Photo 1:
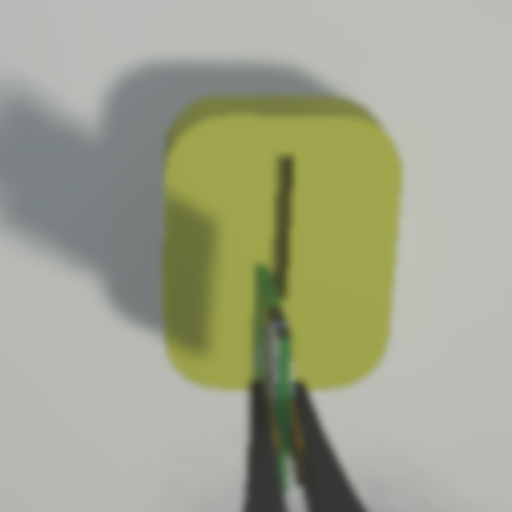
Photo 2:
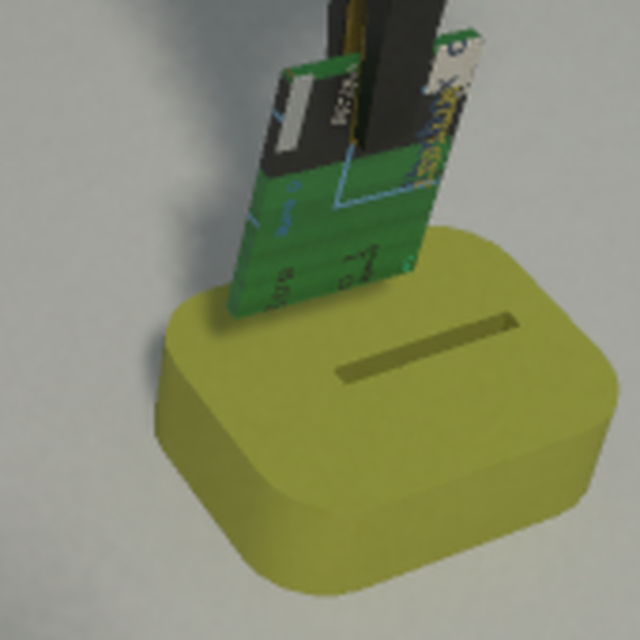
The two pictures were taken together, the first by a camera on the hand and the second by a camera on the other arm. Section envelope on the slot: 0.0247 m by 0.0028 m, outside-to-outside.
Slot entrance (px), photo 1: [282, 229]
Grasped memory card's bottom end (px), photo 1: [259, 337]
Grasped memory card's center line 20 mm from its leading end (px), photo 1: [272, 388]
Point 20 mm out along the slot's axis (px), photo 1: [297, 276]
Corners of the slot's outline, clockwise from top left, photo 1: [276, 155], [295, 155], [287, 301], [270, 301]
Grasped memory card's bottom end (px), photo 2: [320, 290]
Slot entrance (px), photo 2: [428, 347]
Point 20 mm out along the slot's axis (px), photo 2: [461, 214]
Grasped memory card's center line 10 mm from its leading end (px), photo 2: [340, 220]
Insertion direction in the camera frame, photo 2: [-0.09, 0.69, 0.72]
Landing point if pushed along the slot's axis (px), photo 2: [307, 357]
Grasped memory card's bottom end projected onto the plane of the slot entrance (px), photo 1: [253, 310]

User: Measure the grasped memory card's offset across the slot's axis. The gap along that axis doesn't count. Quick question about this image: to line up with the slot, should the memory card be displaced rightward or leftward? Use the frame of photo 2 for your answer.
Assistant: It should be displaced rightward.

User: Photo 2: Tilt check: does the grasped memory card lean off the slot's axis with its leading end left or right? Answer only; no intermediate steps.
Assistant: Left

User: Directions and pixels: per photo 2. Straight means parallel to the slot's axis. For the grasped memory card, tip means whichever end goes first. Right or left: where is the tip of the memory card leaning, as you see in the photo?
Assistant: left

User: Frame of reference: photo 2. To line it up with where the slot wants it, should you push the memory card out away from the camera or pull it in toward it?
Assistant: Push out

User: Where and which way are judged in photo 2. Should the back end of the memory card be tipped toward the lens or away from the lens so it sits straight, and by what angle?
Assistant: Toward the lens, 2.4°

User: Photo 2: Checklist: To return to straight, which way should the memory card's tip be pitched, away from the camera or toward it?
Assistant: The tip should be pitched 2.4° away from the camera.
